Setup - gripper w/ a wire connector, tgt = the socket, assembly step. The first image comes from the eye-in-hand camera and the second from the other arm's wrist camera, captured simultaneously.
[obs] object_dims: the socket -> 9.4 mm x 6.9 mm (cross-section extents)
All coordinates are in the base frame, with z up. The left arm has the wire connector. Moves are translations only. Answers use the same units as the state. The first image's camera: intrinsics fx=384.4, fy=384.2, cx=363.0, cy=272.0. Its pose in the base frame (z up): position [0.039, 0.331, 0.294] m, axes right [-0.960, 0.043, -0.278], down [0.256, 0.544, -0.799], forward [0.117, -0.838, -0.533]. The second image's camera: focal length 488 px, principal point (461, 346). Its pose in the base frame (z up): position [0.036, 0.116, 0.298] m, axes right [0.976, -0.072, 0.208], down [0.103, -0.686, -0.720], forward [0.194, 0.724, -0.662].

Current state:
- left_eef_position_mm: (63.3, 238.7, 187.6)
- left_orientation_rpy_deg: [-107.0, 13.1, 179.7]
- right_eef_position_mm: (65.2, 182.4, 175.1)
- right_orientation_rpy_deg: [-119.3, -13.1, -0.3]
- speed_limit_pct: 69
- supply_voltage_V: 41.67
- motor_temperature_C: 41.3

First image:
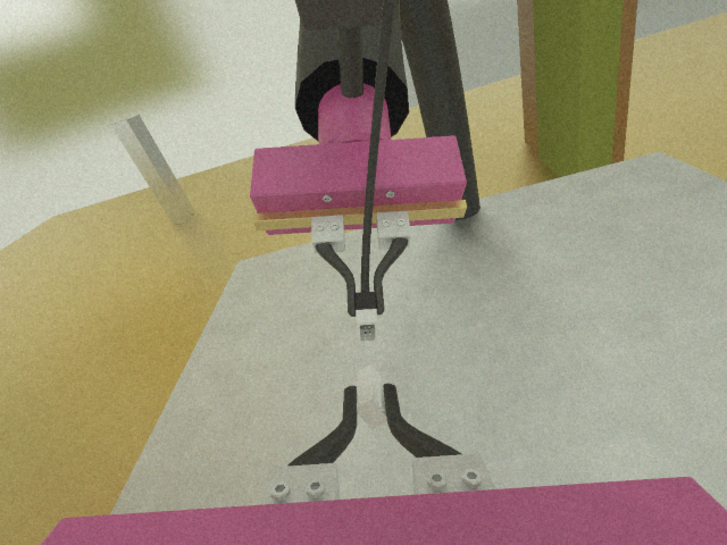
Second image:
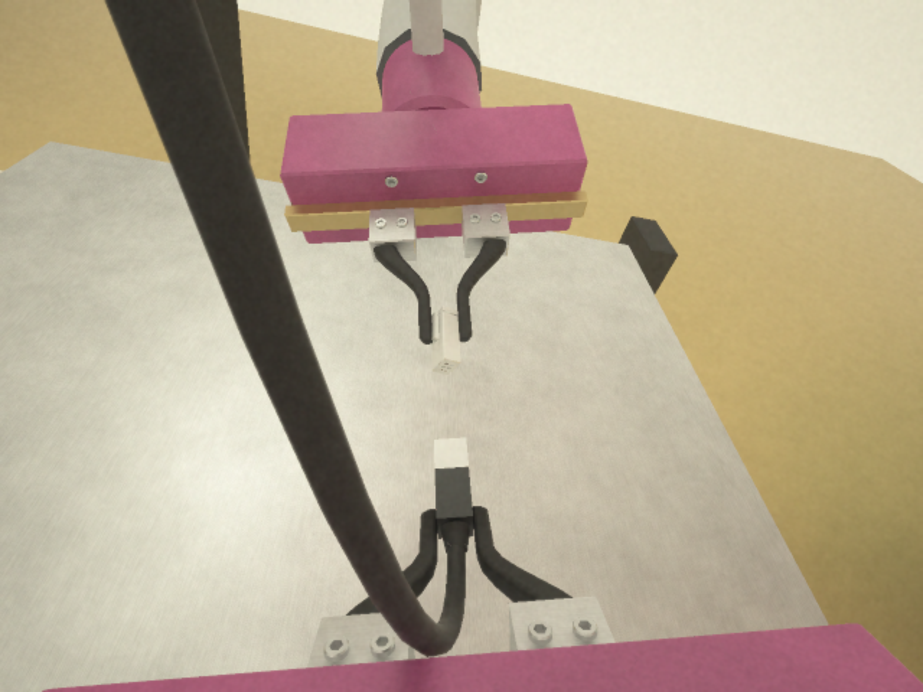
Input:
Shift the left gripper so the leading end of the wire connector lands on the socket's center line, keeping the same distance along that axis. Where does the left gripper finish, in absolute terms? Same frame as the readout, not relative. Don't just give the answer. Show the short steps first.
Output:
Now at (63.3, 238.7, 187.6)
Move by (0.8, 0.1, -4.0)
x: 63.3 + 0.8 = 64.1
y: 238.7 + 0.1 = 238.8
z: 187.6 - 4.0 = 183.6
=> (64.1, 238.8, 183.6)
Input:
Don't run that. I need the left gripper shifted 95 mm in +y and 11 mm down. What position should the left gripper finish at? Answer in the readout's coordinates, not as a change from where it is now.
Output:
(63.3, 333.7, 176.6)
